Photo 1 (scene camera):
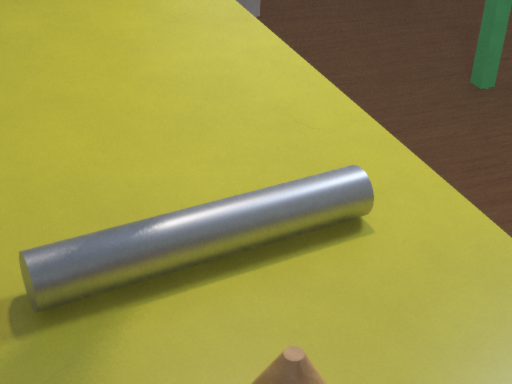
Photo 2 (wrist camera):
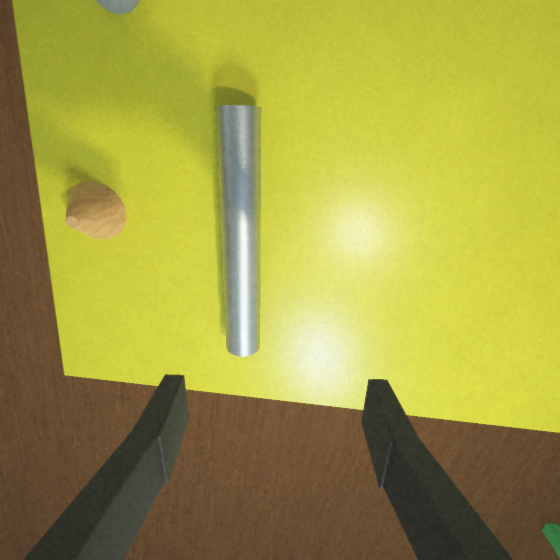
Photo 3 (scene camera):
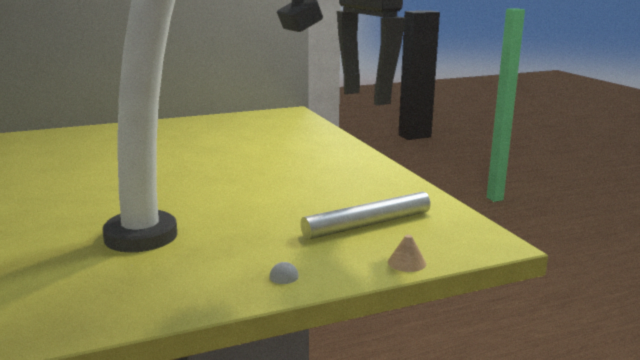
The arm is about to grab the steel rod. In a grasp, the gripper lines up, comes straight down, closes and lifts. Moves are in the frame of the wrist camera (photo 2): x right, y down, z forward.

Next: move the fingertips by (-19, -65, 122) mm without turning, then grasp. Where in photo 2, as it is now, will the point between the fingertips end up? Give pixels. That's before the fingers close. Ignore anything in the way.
(252, 250)

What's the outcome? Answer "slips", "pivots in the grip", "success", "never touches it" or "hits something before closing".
slips

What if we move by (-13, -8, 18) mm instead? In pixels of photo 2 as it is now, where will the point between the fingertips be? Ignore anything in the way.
(244, 365)

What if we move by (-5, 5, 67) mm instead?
(269, 366)

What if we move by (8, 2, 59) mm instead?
(291, 363)

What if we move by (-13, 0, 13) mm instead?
(245, 388)

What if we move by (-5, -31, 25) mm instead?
(264, 309)

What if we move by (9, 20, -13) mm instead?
(303, 472)

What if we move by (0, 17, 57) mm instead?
(277, 392)
